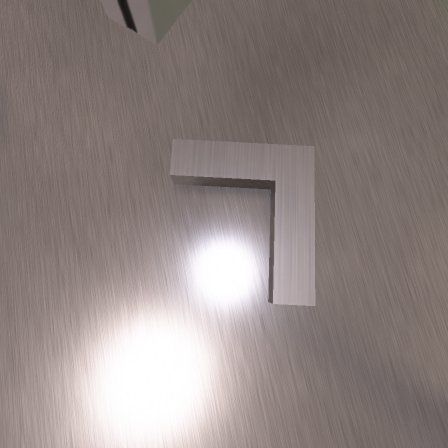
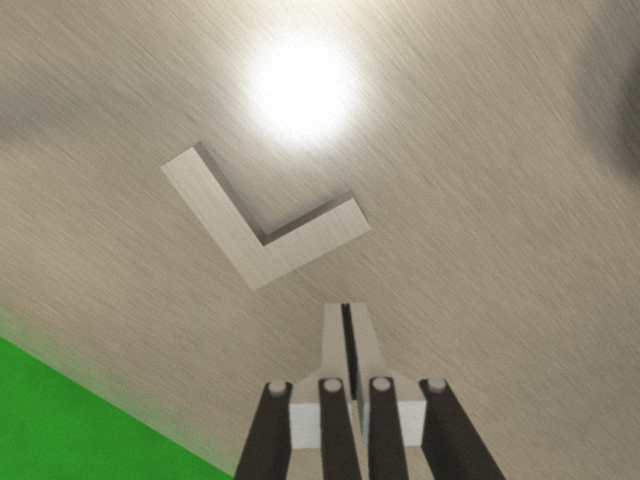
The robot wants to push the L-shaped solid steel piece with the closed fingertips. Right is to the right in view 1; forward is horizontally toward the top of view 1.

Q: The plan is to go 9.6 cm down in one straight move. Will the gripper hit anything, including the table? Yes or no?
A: No
